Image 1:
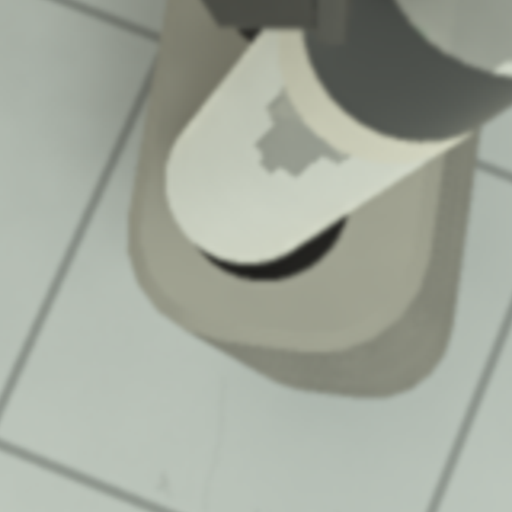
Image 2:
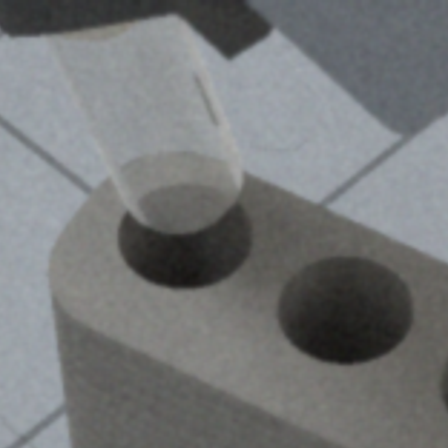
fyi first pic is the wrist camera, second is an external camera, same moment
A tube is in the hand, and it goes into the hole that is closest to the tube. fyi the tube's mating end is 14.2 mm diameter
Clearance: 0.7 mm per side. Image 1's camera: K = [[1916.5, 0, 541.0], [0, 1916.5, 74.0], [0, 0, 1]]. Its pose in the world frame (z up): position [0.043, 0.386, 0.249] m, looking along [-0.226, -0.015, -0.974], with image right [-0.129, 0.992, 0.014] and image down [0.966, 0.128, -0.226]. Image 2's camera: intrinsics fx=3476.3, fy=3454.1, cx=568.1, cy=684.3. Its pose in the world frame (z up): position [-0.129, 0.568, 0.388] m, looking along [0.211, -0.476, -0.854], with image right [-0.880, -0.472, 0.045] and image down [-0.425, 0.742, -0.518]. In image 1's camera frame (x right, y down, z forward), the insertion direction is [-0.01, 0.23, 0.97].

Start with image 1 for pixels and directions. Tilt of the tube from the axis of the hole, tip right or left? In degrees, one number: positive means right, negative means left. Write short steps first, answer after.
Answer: Tip at (245, 183)
50 mm back along its center line: (383, 57)
If it were straight, that would be at (136, 47)
The difference has a component of 241.9 px right
At about 15.75 px/mm, that's 241.9 / 15.75 = 15.4 mm
Its upper end leans asin(15.4 / 50) = 18° that way, so its tip points left
So: -18

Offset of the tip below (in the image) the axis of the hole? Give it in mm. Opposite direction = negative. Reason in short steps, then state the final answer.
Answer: Tip at (245, 183), hole at (266, 198)
Gap along the axis ≈ 9.4 mm
Pushed straight in, it lands at (259, 201)
Its miss has a component of 2.3 px down in the image
Scale that way ≈ 10.62 px/mm
Offset = 2.3 / 10.62 = 0.2 mm
So: 0.2
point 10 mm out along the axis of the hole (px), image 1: (252, 180)
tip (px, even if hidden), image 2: (182, 178)
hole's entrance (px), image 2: (185, 236)
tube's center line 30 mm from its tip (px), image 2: (132, 66)
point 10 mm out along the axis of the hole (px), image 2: (181, 180)
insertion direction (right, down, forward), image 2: [-0.05, 0.52, 0.85]
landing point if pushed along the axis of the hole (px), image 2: (186, 231)
